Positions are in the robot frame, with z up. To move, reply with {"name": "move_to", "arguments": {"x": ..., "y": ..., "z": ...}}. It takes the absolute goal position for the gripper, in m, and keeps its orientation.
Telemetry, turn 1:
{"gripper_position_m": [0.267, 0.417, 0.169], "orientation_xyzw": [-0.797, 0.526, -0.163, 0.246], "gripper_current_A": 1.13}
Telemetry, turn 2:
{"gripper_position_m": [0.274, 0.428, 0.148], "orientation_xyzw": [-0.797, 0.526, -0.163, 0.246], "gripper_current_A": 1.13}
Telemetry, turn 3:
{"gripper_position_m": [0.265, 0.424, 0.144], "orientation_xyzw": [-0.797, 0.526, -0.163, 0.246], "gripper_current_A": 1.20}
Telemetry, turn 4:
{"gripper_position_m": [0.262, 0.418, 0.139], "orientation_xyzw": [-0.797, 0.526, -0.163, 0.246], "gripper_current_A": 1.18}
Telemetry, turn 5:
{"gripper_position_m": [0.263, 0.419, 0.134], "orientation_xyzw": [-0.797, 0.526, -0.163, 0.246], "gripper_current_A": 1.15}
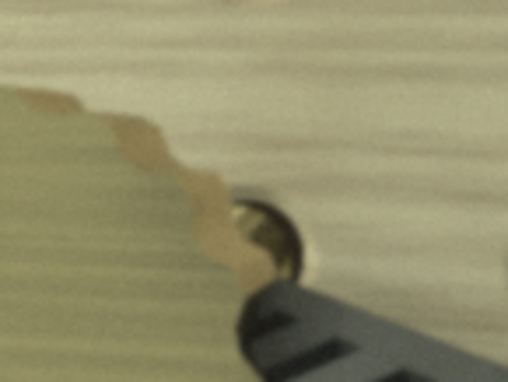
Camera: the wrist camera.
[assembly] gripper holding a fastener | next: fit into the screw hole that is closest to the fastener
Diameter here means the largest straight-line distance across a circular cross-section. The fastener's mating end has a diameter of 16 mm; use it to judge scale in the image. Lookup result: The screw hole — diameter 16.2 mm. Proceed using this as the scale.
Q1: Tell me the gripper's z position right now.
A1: 0.134 m
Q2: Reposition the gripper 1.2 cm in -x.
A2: {"name": "move_to", "arguments": {"x": 0.251, "y": 0.419, "z": 0.134}}
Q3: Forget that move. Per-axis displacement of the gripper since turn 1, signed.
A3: [-0.004, 0.002, -0.035]
